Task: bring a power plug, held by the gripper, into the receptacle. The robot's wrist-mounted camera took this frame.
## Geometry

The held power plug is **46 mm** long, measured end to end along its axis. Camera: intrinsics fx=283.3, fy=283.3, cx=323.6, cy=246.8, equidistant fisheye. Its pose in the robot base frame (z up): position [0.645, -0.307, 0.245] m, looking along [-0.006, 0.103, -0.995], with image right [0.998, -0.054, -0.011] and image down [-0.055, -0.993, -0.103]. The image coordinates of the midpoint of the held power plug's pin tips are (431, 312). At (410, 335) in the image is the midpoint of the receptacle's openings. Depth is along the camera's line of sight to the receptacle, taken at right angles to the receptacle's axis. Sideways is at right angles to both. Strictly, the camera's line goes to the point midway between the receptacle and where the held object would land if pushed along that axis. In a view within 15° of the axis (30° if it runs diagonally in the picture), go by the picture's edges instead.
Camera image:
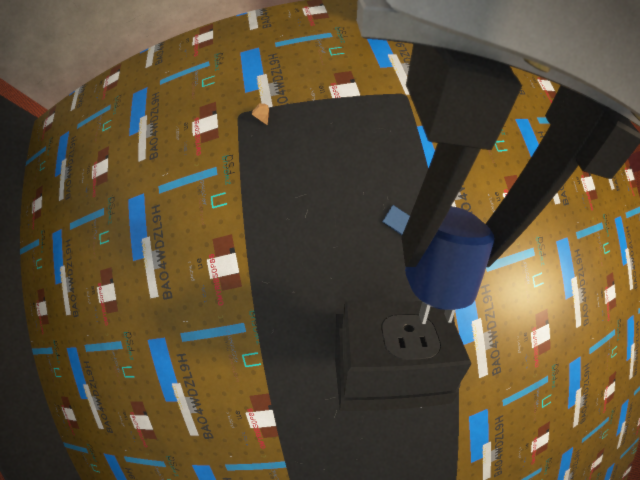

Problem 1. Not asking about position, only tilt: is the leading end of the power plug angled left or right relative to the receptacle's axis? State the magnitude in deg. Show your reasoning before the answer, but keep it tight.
Leading end at (431, 312)
30 mm back along its center line: (446, 255)
If it were straight, that would be at (447, 257)
The difference has a component of 1.7 px left
At about 2.37 px/mm, that's 1.7 / 2.37 = 0.7 mm
Its tail end leans asin(0.7 / 30) = 1° that way, so its leading end points right
Answer: 1 degree right

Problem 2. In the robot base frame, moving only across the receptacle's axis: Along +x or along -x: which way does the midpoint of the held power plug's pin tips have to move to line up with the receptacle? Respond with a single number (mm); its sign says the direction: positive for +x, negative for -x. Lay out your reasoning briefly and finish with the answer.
Move right ≈ -6.8 mm, along [0.88, -0.32, 0.36]
Move farther from the camera ≈ 11.3 mm, along [0.48, 0.49, -0.73]
x: -6.8 × 0.88 + 11.3 × 0.48 = -0.6 mm
Answer: -0.6

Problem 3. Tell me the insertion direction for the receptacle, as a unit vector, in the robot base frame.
[-0.06, -0.81, -0.58]

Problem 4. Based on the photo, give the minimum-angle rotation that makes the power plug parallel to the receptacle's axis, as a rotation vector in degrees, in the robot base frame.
[3, 0, 0]

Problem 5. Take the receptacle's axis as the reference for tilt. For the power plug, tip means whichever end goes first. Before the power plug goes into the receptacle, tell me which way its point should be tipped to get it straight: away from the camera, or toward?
Away

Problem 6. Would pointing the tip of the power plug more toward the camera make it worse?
Yes

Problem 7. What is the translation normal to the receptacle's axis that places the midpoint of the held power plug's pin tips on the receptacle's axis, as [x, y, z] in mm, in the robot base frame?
[-0.5, 7.7, -10.7]

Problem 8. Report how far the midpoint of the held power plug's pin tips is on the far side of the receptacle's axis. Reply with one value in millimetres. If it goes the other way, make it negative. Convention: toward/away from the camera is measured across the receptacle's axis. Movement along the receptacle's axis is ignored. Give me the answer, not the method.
-11.3

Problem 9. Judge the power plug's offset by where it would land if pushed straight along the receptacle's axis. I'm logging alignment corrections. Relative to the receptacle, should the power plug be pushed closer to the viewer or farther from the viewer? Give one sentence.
It should be pushed farther from the viewer.

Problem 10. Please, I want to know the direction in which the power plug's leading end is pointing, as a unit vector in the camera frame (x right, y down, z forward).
[-0.01, 0.89, 0.46]

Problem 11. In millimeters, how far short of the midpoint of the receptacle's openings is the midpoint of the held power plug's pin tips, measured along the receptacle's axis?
29.9 mm

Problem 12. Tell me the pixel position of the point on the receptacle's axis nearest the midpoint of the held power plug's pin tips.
(422, 294)

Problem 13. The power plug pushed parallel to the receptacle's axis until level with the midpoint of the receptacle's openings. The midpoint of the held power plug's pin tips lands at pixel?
(417, 352)
